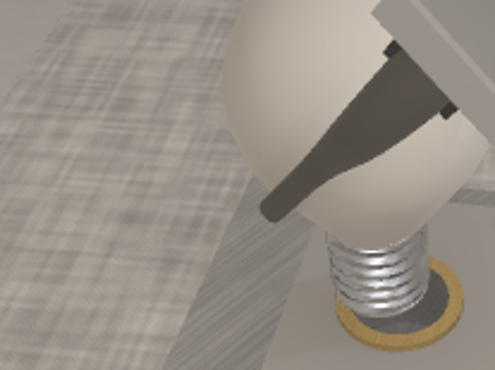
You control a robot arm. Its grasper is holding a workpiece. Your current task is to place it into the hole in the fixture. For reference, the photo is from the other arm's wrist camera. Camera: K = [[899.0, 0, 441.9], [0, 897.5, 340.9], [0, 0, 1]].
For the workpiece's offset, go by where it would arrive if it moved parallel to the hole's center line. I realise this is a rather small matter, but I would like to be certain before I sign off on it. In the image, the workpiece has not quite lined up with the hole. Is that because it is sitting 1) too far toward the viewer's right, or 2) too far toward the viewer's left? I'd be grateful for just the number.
2

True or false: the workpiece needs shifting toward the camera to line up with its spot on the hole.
True

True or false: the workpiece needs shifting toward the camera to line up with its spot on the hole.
True

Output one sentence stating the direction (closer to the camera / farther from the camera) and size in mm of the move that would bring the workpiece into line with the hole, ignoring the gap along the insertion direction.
Move it 1.6 mm closer to the camera.
